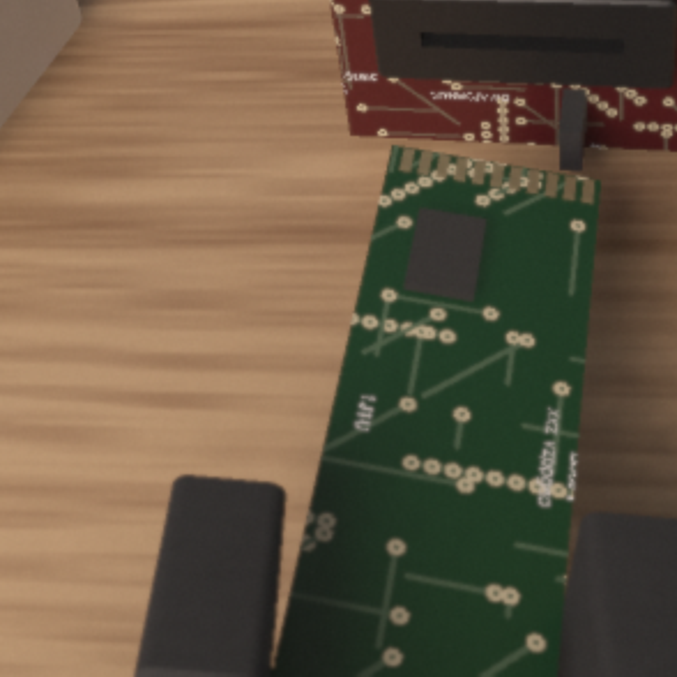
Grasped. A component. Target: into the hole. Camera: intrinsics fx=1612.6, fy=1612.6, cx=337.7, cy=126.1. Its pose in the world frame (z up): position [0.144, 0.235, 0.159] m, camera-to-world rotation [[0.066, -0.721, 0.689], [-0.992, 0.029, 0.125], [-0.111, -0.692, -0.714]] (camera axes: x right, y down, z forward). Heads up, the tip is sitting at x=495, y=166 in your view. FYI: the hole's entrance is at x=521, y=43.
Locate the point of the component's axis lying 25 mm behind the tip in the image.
x=468, y=338
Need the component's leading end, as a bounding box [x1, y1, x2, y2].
[391, 143, 601, 189]
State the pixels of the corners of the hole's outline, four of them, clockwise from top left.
x=420, y=32, x=624, y=39, x=624, y=54, x=421, y=46
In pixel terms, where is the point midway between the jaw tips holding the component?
x=424, y=569
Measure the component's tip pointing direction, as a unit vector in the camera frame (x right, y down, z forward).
[0.18, -0.67, 0.72]
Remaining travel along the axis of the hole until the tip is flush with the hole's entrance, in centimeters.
1.99 cm
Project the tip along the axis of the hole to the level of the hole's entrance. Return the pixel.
x=512, y=43
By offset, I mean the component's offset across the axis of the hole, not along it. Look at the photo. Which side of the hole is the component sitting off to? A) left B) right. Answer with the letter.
A
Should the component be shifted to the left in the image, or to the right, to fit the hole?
It should be shifted to the right.
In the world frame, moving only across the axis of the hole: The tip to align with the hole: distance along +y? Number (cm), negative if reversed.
-0.10
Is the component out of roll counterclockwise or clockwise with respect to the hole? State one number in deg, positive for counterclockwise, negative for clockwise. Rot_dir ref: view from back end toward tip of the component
-9
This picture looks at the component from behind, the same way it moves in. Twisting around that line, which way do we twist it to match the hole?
Counterclockwise.
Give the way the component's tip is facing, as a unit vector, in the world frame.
[0.99, -0.11, -0.07]
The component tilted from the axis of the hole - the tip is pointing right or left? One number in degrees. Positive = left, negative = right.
-1
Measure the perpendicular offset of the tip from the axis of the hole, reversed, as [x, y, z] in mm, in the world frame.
[-0.1, -1.0, 0.0]
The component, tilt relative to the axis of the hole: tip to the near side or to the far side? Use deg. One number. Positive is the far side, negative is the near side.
4
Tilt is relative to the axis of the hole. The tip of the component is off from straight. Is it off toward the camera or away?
away
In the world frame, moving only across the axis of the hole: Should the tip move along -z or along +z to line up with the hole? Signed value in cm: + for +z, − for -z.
0.00
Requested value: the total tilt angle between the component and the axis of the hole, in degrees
4
